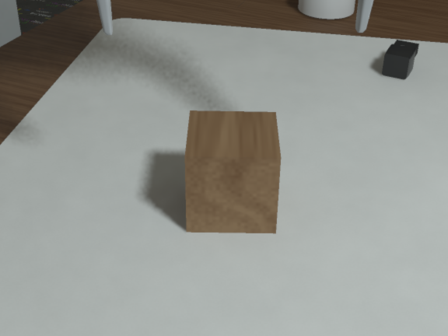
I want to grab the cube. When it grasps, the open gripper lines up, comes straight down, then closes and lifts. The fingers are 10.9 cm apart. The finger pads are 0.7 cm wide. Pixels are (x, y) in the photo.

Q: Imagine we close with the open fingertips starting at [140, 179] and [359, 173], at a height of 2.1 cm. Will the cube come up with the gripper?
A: Yes.
